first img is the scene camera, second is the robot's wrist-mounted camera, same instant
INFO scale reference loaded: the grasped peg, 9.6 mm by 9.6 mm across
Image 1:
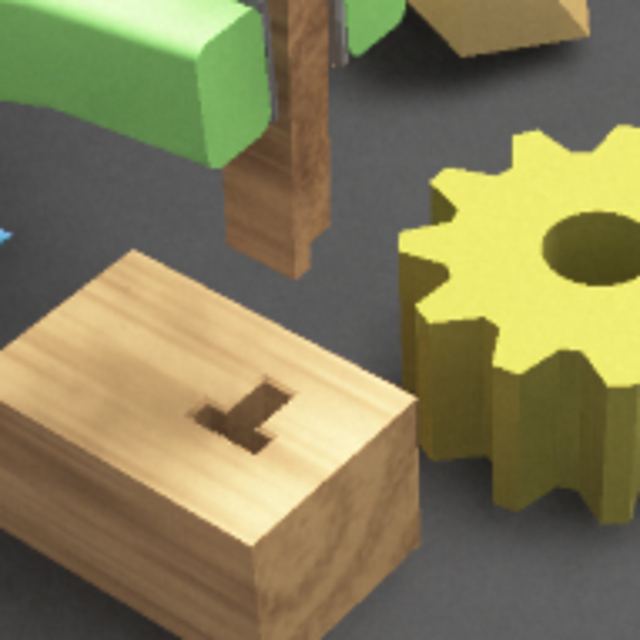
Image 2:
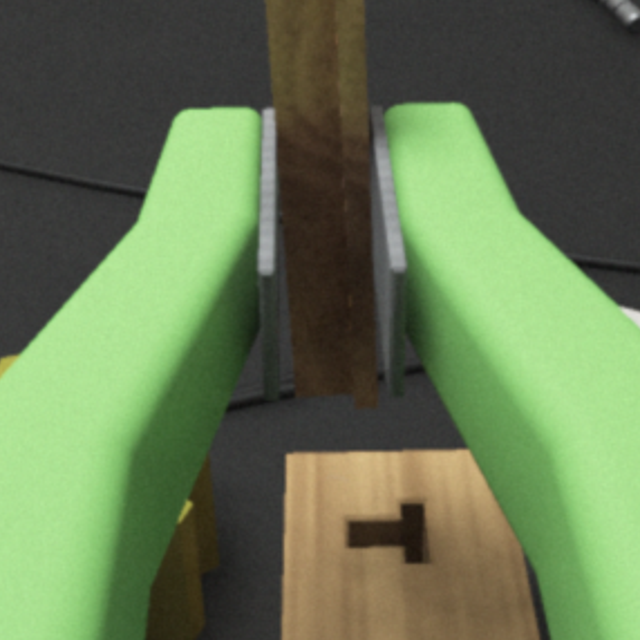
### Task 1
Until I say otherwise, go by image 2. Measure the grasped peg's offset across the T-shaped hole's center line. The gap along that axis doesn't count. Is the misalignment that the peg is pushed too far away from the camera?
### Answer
Yes

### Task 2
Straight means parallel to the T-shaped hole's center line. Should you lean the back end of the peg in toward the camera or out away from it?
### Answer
toward

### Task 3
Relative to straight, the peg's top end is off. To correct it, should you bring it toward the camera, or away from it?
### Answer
toward

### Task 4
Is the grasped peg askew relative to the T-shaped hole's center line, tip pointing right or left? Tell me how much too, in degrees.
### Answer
2° right
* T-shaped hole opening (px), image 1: (250, 409)
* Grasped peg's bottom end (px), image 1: (288, 240)
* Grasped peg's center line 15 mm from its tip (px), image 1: (285, 127)
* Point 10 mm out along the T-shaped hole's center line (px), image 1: (243, 344)
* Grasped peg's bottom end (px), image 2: (335, 384)
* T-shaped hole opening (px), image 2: (387, 530)
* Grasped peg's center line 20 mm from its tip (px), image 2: (327, 241)
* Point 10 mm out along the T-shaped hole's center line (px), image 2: (387, 471)
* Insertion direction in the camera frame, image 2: [0.03, 0.87, 0.49]
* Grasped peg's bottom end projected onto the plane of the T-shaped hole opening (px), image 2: (338, 517)
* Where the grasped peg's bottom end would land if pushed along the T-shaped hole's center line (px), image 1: (299, 388)

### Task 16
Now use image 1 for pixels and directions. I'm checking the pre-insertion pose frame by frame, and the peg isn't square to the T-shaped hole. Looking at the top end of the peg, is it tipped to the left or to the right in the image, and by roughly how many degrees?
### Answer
To the right, about 2°
